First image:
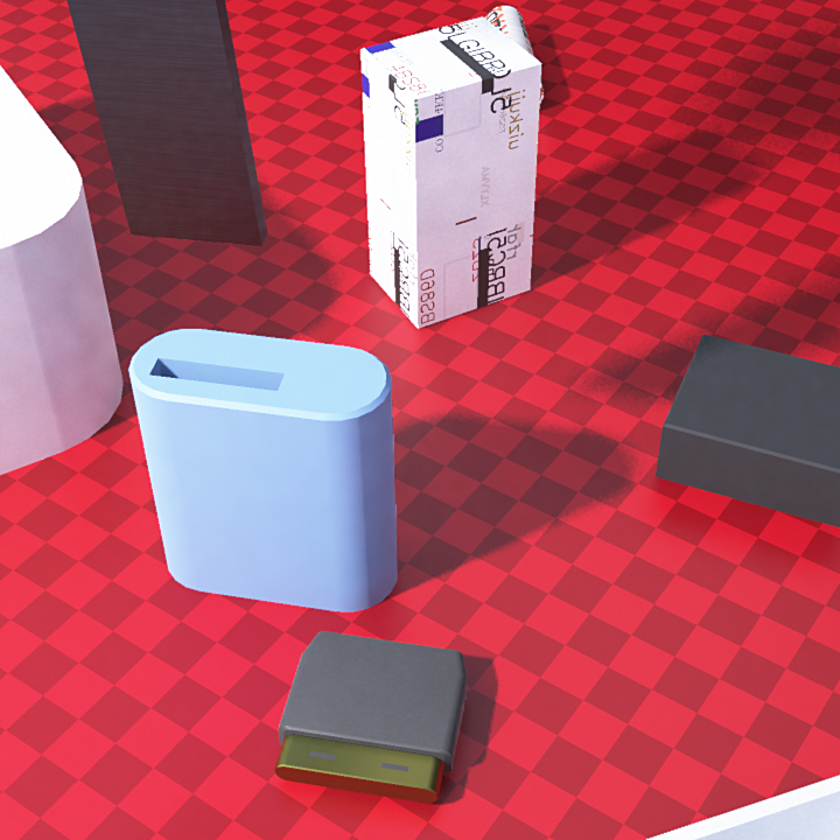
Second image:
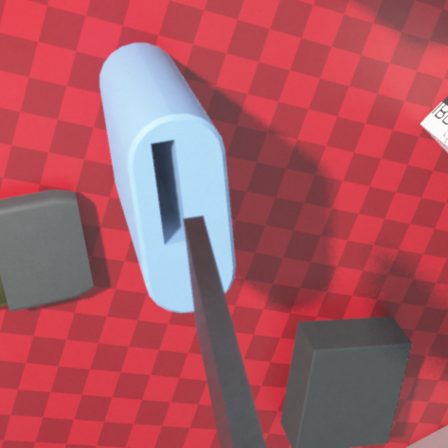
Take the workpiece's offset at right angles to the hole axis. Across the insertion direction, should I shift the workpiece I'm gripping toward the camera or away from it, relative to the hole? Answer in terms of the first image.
I should shift it away from the camera.

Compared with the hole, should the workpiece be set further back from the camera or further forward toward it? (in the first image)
Further back

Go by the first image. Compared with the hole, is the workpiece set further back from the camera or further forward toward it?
Further forward

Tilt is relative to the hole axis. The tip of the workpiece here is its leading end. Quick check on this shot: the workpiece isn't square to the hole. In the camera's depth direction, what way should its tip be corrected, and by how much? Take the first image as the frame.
Toward the camera, 4°

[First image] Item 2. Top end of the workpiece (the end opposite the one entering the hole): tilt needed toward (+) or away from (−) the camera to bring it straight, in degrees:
-4°

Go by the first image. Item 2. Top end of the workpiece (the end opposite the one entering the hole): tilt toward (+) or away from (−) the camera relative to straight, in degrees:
4°

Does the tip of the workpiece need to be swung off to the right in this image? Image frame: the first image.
No.

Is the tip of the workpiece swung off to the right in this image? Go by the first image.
Yes.

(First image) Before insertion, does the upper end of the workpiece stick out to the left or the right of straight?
left
